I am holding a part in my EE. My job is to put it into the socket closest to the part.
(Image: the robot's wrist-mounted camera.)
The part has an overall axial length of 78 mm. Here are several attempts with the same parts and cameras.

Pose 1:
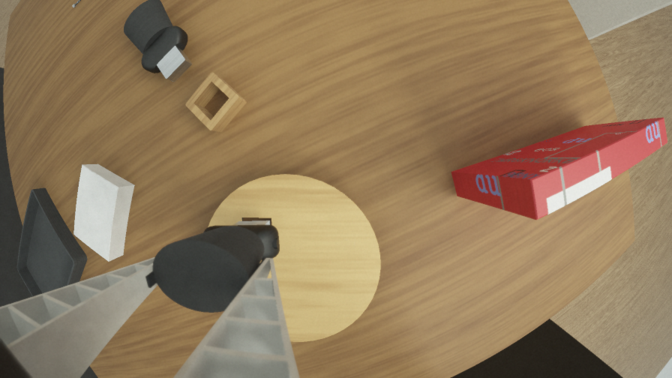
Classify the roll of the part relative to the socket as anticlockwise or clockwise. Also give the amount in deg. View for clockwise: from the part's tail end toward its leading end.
Anticlockwise, 2.6 degrees

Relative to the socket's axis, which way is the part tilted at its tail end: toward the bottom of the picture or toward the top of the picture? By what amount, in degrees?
0.0 degrees

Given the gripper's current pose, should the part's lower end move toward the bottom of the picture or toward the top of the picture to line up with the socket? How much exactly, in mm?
Down, 0.2 mm

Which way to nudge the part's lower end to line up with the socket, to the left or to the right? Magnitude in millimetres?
Left, 1.8 mm
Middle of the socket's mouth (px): [256, 226]

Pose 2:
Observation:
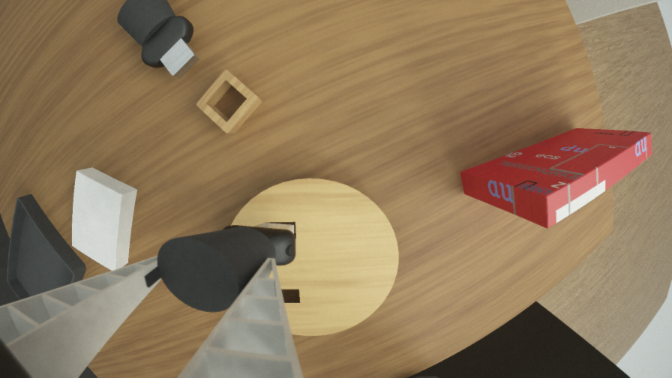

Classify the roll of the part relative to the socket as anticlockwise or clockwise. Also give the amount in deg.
0.0 degrees

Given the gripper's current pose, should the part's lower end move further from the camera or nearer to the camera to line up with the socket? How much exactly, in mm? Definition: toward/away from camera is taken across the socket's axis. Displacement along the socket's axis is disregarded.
Further, 3.2 mm
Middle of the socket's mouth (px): [280, 230]

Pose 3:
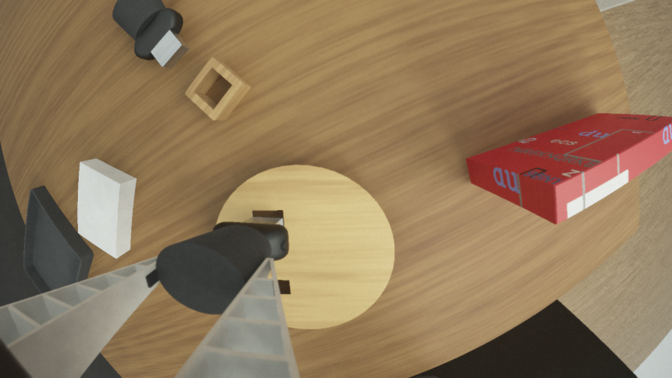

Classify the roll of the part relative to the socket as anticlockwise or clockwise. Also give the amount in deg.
Clockwise, 0.5 degrees

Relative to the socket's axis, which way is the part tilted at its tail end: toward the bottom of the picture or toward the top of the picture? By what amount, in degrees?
Up, 4.6 degrees

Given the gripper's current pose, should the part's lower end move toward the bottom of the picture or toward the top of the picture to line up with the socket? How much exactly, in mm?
Up, 2.1 mm

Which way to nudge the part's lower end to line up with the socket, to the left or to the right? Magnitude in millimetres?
Left, 1.7 mm
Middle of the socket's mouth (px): [268, 219]

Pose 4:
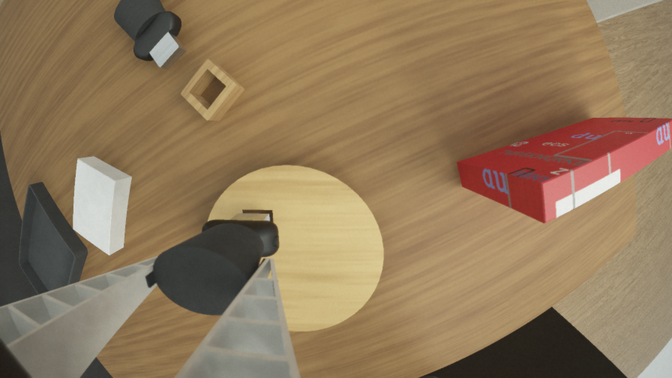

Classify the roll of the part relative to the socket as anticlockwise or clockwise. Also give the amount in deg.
0.0 degrees

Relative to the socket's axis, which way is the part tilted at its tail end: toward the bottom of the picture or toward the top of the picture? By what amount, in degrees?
0.0 degrees

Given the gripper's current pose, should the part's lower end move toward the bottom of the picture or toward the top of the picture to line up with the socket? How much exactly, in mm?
0.0 mm

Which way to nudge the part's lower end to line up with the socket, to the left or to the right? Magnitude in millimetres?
0.0 mm
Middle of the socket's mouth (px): [257, 218]

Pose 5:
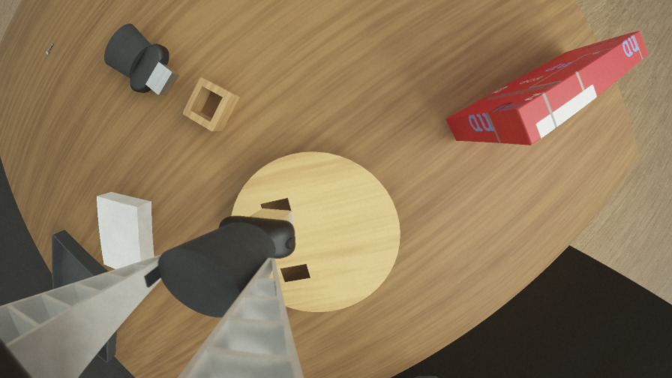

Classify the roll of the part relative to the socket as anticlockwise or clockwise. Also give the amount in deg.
Clockwise, 12.7 degrees

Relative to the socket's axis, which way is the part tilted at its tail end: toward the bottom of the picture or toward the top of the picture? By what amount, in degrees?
Down, 3.2 degrees

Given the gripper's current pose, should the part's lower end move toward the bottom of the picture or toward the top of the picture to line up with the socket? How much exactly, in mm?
Down, 0.9 mm

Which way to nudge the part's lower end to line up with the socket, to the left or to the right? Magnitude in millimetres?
Left, 7.1 mm
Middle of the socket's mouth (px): [276, 209]
